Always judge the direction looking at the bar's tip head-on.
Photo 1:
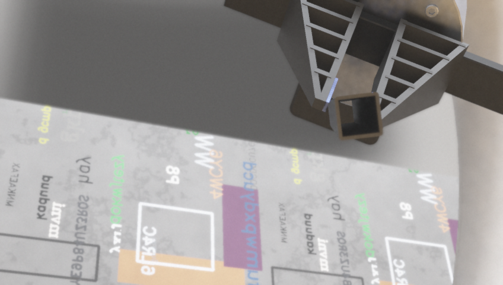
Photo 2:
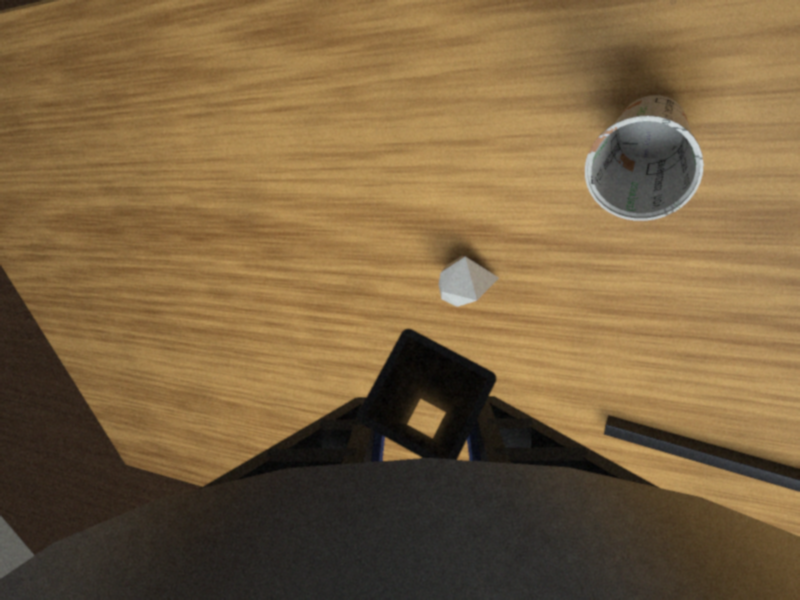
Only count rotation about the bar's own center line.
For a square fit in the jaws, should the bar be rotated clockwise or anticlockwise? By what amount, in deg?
Clockwise, 28.6°
